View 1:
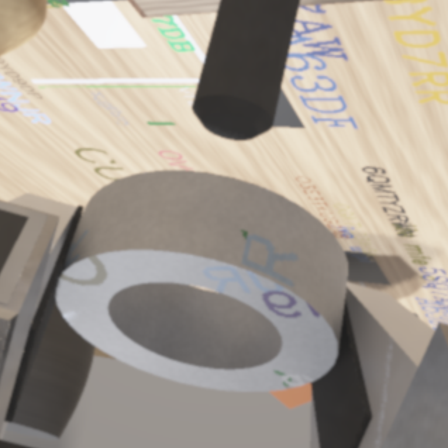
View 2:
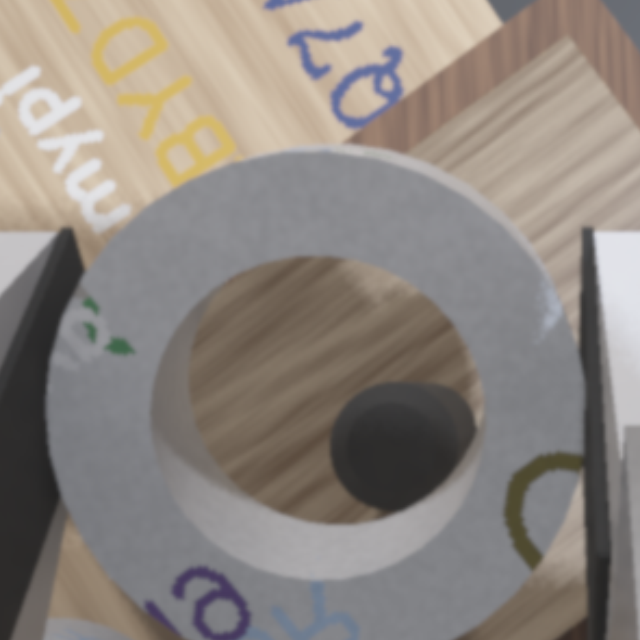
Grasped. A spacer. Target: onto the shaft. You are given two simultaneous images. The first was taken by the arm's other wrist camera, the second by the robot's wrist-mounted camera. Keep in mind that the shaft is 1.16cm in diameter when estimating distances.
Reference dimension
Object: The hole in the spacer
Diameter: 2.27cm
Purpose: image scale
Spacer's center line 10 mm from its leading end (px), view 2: x=321, y=415

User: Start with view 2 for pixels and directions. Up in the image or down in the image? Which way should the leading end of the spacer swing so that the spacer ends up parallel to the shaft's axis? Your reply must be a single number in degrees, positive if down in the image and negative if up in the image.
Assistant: 13

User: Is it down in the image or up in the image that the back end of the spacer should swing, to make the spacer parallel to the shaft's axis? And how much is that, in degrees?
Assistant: 13° up
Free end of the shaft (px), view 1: x=229, y=127
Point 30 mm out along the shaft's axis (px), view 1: x=176, y=343
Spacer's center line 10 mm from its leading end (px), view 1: x=197, y=317
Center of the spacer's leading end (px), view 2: x=337, y=383
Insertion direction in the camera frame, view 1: [0.21, -0.87, 0.44]
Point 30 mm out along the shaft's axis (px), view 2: x=342, y=469
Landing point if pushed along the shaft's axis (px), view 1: x=237, y=147

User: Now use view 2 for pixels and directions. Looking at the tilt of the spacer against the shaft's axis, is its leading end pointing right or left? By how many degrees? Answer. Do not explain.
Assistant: 2° left

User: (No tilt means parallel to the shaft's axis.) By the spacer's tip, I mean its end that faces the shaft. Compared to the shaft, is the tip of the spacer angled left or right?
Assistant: Left.
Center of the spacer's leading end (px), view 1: x=213, y=251
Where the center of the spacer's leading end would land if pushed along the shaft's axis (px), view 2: x=364, y=383

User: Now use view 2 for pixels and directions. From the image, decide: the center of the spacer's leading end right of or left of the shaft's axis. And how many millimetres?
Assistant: 2.5 mm left

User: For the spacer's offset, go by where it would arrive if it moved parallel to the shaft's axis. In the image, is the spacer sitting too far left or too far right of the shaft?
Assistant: Left
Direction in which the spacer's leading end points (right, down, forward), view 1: [0.19, -0.75, 0.63]
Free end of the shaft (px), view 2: x=391, y=447

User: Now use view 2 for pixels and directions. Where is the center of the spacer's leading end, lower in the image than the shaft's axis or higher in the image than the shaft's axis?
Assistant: Higher

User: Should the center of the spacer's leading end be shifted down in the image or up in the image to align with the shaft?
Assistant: Down
